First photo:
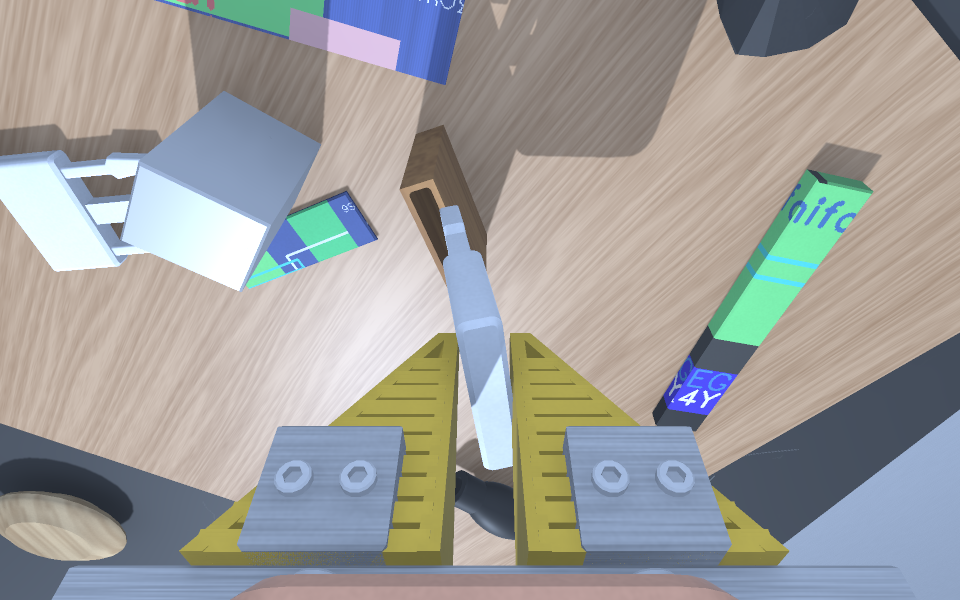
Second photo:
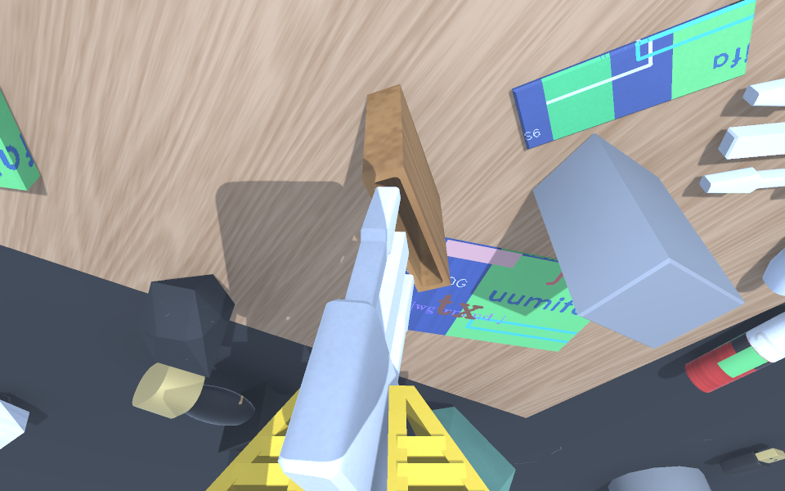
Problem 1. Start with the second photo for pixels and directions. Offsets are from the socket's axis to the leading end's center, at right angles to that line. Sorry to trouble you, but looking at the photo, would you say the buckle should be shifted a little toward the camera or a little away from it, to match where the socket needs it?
away
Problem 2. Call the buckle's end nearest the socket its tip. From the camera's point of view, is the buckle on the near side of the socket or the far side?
The near side.
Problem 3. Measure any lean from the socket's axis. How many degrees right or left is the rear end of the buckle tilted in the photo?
10.1° left.
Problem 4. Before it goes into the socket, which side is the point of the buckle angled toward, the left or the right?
It's angled toward the right.
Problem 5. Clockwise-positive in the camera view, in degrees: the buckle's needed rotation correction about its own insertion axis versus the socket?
-11.8°
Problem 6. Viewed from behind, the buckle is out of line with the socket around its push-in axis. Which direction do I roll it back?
Counterclockwise
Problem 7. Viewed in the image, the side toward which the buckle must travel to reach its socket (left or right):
Right
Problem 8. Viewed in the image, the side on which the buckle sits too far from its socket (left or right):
Left
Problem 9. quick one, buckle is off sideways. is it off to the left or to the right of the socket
to the left
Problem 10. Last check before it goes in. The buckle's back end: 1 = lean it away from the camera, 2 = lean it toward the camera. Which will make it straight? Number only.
2
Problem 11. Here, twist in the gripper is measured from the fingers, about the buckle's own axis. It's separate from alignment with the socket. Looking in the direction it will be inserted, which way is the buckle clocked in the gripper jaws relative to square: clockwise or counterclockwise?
Counterclockwise
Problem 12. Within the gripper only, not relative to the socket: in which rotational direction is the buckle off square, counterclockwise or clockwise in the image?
Counterclockwise
